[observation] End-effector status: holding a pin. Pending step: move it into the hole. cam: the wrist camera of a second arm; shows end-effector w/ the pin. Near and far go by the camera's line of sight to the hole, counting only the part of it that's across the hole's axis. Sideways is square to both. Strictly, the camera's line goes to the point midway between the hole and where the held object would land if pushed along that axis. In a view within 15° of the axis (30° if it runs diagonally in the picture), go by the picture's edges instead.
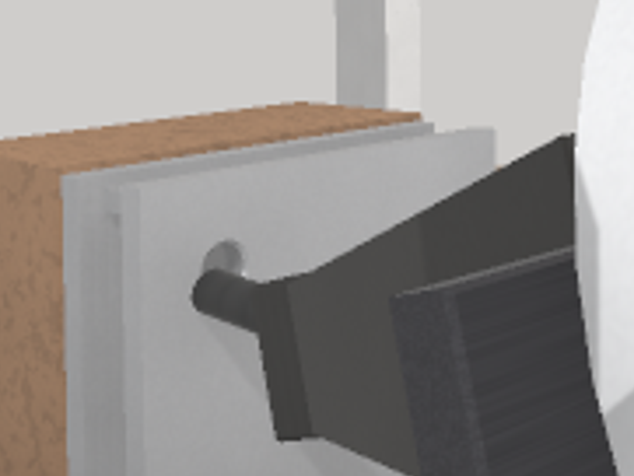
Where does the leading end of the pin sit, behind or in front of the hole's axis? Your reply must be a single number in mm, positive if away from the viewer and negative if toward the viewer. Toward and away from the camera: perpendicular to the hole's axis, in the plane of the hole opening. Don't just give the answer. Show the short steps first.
Tip at [209, 290], hole at [225, 268]
Gap along the axis ≈ 0.3 mm
Pushed straight in, it lands at [207, 289]
Its miss has a component of 10.1 px toward the viewer
Scale that way ≈ 6.28 px/mm
Offset = 10.1 / 6.28 = 1.6 mm
Answer: -1.6

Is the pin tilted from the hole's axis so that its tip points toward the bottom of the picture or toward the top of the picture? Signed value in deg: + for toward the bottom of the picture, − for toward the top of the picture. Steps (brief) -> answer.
Tip at [209, 290]
10 mm back along its center line: [254, 306]
If it were straight, that would be at [255, 301]
The difference has a component of 5.8 px toward the bottom of the picture
At about 8.17 px/mm, that's 5.8 / 8.17 = 0.7 mm
Its tail end leans asin(0.7 / 10) = 4° that way, so its tip points toward the top of the picture
Answer: -4
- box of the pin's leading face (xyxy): [193, 272, 225, 308]
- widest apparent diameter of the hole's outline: 49 px
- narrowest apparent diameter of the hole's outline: 39 px
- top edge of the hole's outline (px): [232, 244]
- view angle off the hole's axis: 36 degrees
